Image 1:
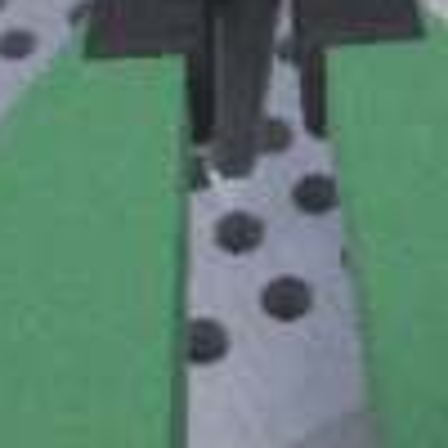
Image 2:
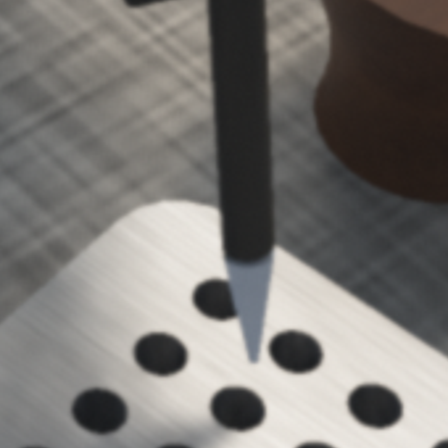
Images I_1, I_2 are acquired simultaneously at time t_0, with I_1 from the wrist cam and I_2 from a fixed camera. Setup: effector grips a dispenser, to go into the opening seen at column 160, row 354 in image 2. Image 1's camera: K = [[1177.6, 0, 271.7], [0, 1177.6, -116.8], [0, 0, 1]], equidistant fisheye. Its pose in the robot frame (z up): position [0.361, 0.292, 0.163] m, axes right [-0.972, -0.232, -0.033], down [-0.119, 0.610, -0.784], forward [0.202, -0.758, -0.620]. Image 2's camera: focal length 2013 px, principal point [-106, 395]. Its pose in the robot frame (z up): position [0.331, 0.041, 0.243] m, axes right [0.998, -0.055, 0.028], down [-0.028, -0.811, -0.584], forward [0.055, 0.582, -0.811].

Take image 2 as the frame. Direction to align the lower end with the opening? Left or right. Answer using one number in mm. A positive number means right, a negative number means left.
-12
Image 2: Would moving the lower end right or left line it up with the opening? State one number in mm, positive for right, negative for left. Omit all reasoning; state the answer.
-12
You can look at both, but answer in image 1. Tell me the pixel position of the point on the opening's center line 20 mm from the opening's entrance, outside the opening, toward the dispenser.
[282, 217]
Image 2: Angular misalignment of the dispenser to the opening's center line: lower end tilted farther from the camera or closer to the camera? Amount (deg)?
Closer, 11 degrees
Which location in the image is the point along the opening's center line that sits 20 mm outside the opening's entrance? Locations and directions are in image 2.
[181, 262]
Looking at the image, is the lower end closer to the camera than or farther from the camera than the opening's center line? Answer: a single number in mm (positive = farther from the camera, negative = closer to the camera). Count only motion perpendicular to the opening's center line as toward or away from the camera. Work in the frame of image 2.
-4
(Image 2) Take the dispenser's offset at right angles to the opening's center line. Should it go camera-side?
No.
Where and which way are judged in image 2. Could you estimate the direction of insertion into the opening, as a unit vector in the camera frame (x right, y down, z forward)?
[-0.03, 0.58, 0.81]
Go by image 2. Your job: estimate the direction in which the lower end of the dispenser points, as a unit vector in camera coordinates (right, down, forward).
[0.15, 0.76, 0.64]
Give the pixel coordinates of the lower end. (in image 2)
[253, 360]
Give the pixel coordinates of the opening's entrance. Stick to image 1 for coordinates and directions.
[286, 298]
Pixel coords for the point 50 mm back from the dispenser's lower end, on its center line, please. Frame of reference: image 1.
[243, 42]
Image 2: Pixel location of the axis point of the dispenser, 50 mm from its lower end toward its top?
[238, 36]
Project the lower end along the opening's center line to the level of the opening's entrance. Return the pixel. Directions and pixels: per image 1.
[230, 239]
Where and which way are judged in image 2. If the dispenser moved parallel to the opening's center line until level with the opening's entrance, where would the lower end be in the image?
[242, 399]
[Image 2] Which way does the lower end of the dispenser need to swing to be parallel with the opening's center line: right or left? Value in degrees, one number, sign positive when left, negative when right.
14
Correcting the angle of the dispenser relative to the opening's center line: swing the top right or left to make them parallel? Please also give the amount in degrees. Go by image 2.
Right, 14 degrees
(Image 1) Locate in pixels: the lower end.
[226, 204]
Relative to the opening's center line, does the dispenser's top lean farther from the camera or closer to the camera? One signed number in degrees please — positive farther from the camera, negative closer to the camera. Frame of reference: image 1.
-17
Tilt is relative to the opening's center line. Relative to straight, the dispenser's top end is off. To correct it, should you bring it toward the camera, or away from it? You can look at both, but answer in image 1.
away
